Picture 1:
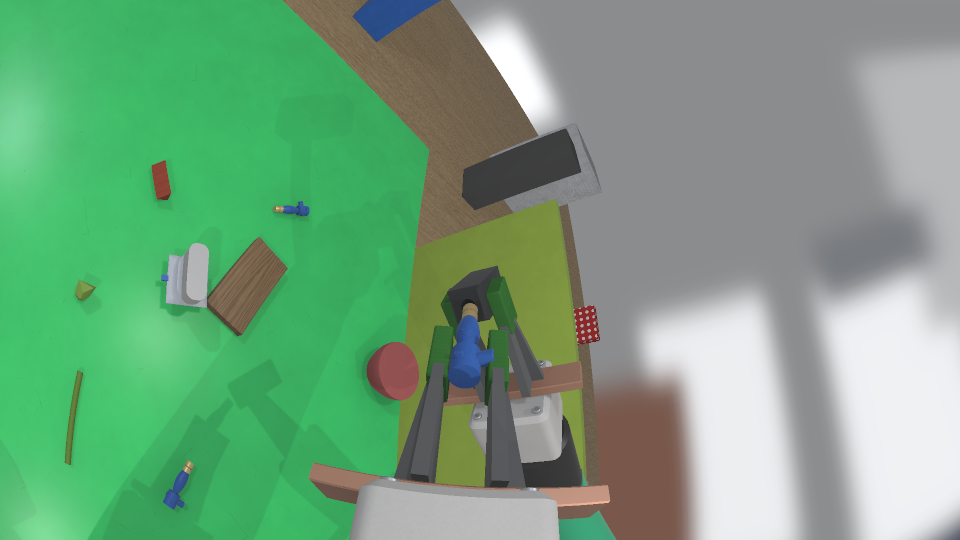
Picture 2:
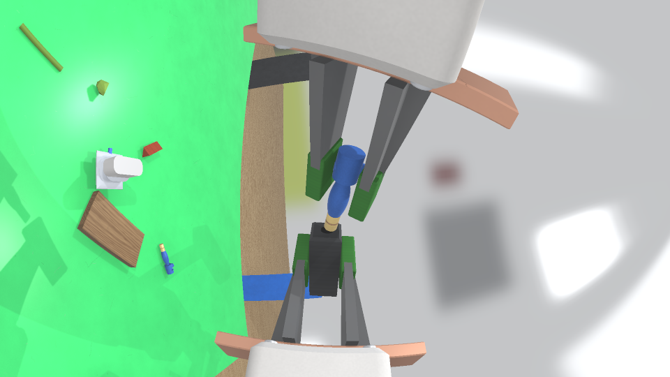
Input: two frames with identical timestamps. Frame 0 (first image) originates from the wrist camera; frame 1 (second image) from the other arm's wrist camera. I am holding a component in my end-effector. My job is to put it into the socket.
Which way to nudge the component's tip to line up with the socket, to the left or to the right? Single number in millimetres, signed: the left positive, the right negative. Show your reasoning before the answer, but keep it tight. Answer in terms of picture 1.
Leading end at (470, 309), socket at (468, 306)
Gap along the axis ≈ 2.5 mm
Pushed straight in, it lands at (471, 307)
Its miss has a component of 3.6 px to the right
Scale that way ≈ 2.07 px/mm
Offset = 3.6 / 2.07 = 1.7 mm
Final answer: 1.7
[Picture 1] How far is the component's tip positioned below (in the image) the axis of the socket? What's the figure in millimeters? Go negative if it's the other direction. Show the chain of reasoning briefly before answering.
Leading end at (470, 309), socket at (468, 306)
Gap along the axis ≈ 2.5 mm
Pushed straight in, it lands at (471, 307)
Its miss has a component of 0.8 px toward the bottom of the picture
Scale that way ≈ 2.02 px/mm
Offset = 0.8 / 2.02 = 0.4 mm
Final answer: 0.4
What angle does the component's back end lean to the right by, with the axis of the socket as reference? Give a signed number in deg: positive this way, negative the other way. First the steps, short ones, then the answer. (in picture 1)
Leading end at (470, 309)
30 mm back along its center line: (466, 349)
If it were straight, that would be at (448, 334)
The difference has a component of 16.5 px to the right
At about 2.5 px/mm, that's 16.5 / 2.5 = 6.6 mm
Its back end leans asin(6.6 / 30) = 13° that way, so its leading end points to the left
Final answer: 13
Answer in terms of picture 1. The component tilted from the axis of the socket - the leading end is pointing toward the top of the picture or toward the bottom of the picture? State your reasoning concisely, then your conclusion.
Leading end at (470, 309)
30 mm back along its center line: (466, 349)
If it were straight, that would be at (448, 334)
The difference has a component of 14.5 px toward the bottom of the picture
At about 2.35 px/mm, that's 14.5 / 2.35 = 6.2 mm
Its back end leans asin(6.2 / 30) = 12° that way, so its leading end points toward the top of the picture
Final answer: up
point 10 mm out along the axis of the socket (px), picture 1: (461, 313)
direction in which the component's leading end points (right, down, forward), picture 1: [0.02, -0.42, 0.91]
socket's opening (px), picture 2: (327, 229)
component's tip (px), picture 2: (330, 226)
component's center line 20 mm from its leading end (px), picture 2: (338, 198)
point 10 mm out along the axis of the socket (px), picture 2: (328, 213)
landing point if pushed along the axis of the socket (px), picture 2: (330, 230)
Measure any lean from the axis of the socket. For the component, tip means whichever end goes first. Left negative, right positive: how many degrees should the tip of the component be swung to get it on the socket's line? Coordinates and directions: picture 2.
9°
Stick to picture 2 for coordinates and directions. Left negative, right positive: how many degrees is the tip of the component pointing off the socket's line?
-9°
